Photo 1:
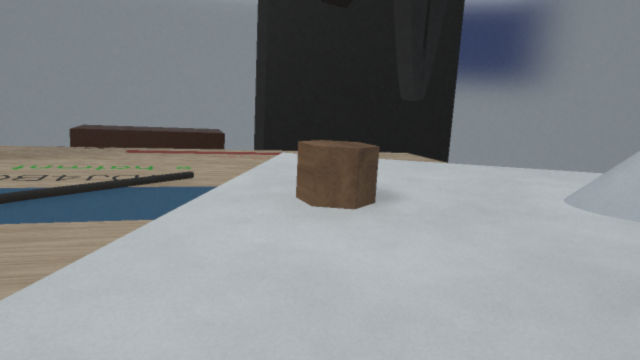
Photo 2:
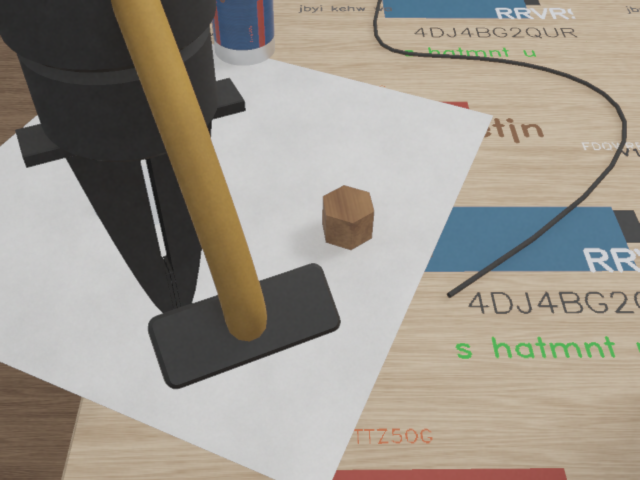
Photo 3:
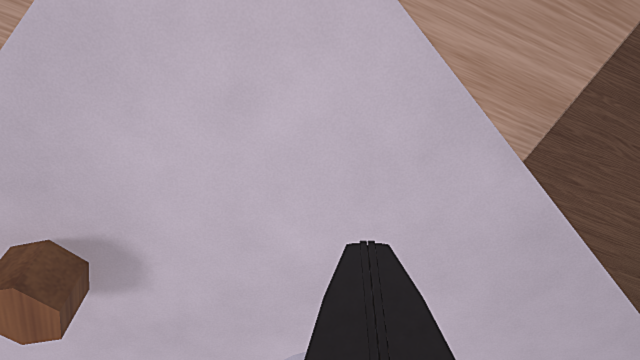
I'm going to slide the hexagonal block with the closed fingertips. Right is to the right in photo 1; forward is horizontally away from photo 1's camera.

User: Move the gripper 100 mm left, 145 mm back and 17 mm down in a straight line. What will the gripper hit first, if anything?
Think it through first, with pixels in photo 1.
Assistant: Path of the gripper's tip: [412, 100] to [240, 125]
Height above the table: 50 mm to 33 mm
Nothing is in the way.
Answer: Nothing
